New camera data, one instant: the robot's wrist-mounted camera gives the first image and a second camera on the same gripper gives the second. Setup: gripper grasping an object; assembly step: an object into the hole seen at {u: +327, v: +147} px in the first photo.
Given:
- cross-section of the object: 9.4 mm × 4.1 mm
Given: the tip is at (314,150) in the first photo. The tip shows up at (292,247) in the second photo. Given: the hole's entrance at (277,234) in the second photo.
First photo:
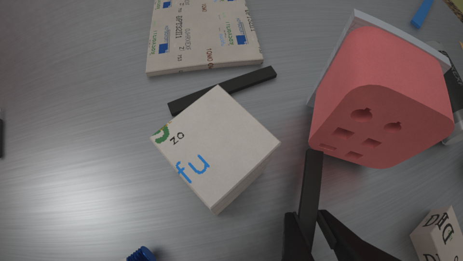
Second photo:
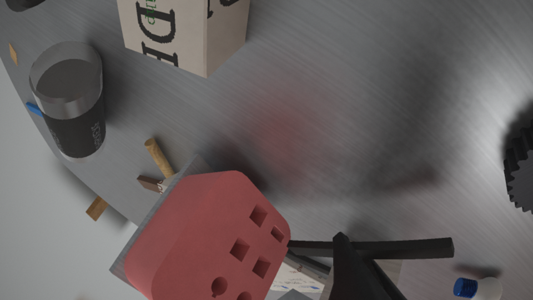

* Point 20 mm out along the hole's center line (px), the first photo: (322,180)
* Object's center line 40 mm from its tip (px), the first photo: (306,224)
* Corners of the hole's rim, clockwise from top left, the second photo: (274,225), (284,235), (281,243), (270,233)
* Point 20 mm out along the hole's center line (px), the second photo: (309,237)
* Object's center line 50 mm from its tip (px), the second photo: (381,250)
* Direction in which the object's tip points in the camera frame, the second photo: [-0.67, 0.20, 0.72]
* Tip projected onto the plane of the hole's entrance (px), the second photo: (283,246)
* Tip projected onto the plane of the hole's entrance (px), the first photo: (316,141)
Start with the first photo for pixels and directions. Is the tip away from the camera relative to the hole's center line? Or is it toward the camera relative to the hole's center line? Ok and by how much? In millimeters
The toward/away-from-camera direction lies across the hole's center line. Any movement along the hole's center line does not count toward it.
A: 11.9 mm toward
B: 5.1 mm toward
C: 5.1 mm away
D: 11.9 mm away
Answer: B
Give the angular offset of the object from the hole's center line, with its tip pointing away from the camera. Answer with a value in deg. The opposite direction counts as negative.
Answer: -2
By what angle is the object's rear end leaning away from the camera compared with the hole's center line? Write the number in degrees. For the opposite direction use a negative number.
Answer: 2
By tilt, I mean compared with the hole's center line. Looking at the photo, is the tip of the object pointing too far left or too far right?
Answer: It's pointing too far left.
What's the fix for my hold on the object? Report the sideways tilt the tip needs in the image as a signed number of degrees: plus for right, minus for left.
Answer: 5°
